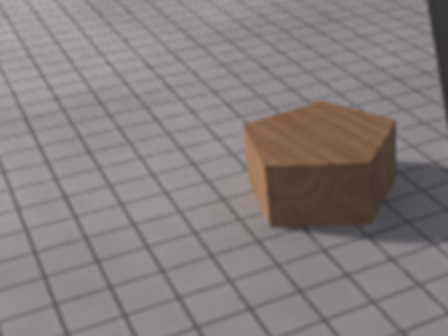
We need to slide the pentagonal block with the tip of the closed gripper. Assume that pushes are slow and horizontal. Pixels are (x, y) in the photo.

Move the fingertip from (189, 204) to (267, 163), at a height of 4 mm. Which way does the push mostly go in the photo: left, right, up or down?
right

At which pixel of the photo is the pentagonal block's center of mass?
(320, 163)

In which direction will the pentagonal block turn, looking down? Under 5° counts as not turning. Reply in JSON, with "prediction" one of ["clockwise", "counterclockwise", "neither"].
{"prediction": "clockwise"}
